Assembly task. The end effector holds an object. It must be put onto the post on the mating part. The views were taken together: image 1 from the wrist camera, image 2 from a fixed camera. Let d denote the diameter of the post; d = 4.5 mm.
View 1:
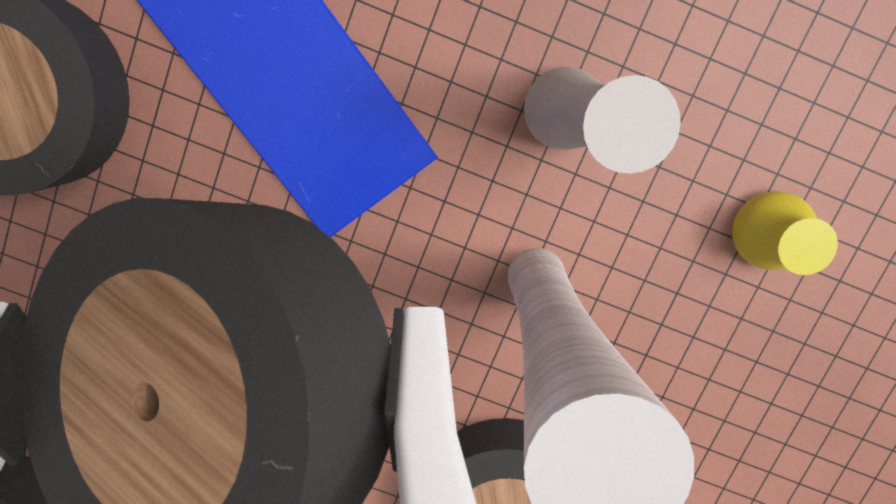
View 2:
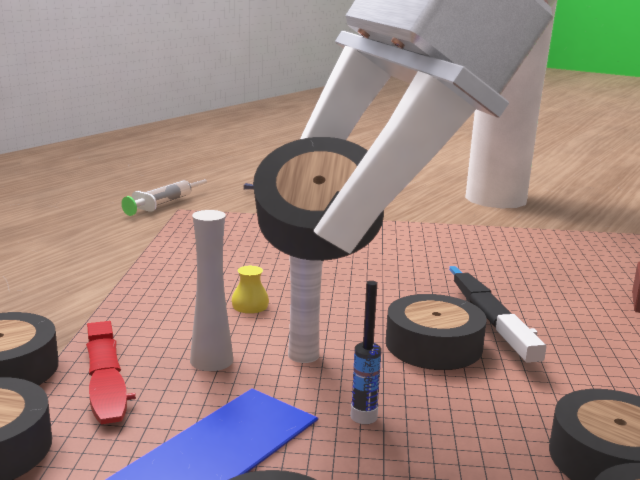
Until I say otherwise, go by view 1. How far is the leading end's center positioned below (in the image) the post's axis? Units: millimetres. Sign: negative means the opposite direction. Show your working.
Leading end at x=252, y=375, post at x=256, y=412
Gap along the axis ≈ 27.2 mm
Pushed straight on, it lands at x=296, y=314
Its miss has a component of 98.7 px toward the top of the picture
Scale that way ≈ 5.05 px/mm
Offset = 98.7 / 5.05 = 19.5 mm
Final answer: -19.5
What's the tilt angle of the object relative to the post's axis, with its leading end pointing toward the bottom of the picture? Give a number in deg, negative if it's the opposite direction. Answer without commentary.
11
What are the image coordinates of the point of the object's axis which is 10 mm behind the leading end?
x=198, y=388
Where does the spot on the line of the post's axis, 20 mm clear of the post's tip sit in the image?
x=219, y=469
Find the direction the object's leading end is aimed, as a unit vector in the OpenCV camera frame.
[0.44, -0.02, 0.90]
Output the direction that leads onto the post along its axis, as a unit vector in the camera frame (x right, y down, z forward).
[0.02, -0.24, 0.97]
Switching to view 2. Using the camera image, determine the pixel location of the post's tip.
x=371, y=282
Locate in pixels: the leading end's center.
x=320, y=214
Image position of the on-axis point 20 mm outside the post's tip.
x=374, y=235
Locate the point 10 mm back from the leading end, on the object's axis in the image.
x=319, y=195
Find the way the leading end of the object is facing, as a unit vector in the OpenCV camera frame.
[0.03, 0.67, 0.74]
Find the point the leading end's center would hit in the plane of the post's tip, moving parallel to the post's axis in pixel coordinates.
x=318, y=278
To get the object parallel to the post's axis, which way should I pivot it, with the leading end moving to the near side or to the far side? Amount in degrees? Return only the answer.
28 degrees to the near side
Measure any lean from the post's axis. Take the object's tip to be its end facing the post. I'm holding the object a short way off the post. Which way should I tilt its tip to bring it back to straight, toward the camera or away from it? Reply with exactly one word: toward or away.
toward
